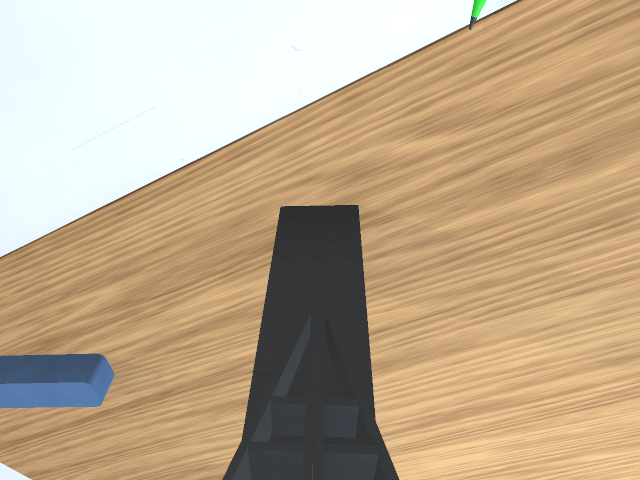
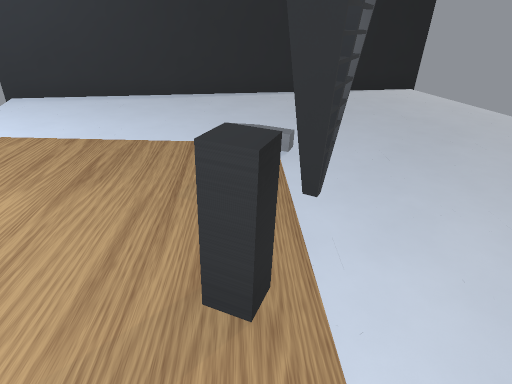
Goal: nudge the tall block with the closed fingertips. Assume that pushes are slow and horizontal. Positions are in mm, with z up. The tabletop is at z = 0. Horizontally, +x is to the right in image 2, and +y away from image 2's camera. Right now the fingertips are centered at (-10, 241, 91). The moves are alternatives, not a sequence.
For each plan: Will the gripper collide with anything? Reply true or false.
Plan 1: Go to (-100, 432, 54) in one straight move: true
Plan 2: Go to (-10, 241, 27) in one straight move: false
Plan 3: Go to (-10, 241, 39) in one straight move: false
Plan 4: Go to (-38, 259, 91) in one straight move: true
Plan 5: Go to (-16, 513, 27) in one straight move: false
